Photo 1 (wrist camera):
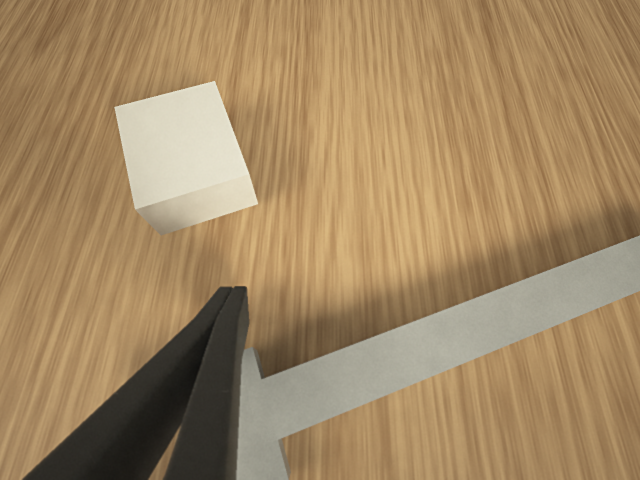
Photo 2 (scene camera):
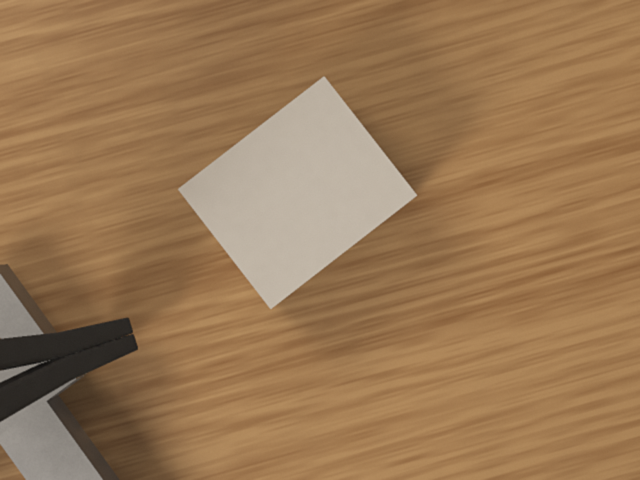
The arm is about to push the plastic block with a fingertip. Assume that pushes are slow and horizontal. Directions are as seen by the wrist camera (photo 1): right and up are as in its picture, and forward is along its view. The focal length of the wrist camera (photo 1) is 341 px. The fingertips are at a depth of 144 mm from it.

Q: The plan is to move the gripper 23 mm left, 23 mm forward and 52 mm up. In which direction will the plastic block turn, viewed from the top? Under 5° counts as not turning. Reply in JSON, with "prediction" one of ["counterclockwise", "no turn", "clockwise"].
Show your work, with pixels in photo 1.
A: The push goes from [234, 305] to [197, 190].
In photo 1, it goes mostly up.
The center of mass is at [188, 156]. Projected to the push's height, it's at [190, 161].
The push's line passes through the center of mass.
Pushing up, through the center of mass, slides it with almost no turn.
Answer: {"prediction": "no turn"}
